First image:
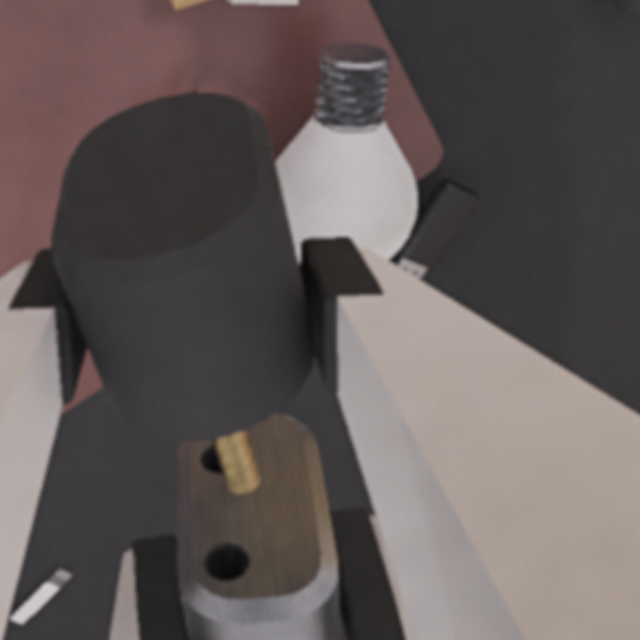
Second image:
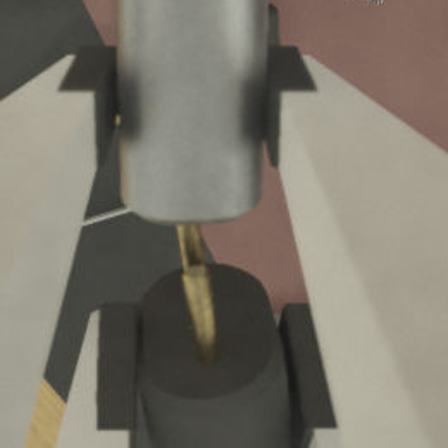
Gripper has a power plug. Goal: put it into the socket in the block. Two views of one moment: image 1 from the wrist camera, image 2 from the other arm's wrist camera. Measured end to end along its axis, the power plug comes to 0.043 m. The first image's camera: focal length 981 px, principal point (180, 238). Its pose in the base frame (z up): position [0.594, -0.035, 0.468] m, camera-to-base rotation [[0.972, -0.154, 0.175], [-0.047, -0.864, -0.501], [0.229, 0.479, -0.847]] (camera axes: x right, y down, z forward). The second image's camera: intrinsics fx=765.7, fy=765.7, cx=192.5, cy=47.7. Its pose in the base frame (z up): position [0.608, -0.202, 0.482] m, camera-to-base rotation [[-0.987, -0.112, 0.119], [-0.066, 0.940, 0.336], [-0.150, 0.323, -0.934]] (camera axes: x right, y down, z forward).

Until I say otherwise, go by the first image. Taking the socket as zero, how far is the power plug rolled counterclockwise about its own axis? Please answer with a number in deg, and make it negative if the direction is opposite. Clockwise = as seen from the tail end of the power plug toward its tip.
0

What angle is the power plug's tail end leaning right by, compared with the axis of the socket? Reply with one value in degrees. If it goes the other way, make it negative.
-8

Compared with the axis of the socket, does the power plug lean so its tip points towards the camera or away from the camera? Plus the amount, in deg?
Towards, 1°

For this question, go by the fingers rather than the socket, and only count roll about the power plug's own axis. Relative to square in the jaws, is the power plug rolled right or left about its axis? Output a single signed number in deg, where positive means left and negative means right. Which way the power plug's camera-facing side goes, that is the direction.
0

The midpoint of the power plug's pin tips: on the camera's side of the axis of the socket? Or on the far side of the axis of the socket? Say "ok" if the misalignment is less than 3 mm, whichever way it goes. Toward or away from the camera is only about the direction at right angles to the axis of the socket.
ok

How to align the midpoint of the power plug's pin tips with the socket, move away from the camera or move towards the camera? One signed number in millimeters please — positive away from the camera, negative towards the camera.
-1.6

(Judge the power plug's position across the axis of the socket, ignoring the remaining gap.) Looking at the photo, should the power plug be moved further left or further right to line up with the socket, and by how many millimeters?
Further left, 3.5 mm

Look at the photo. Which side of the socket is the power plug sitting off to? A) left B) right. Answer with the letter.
B
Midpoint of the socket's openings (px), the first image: (223, 507)
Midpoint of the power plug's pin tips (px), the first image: (240, 431)
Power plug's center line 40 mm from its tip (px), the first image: (165, 184)
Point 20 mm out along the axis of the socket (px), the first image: (211, 403)
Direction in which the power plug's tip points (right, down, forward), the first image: [0.25, 0.82, 0.52]
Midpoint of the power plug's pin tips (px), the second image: (190, 240)
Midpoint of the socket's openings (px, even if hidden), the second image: (211, 176)
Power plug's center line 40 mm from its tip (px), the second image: (220, 422)
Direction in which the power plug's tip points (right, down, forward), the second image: [-0.14, -0.94, -0.31]
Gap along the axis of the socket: 12.9 mm
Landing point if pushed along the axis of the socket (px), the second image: (190, 172)
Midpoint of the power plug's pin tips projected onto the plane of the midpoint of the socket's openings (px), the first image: (246, 496)

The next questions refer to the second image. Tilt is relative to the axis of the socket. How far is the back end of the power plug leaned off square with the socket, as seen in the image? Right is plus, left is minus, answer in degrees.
8°

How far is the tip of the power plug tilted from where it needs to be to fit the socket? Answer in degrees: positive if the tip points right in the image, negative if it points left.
-8°
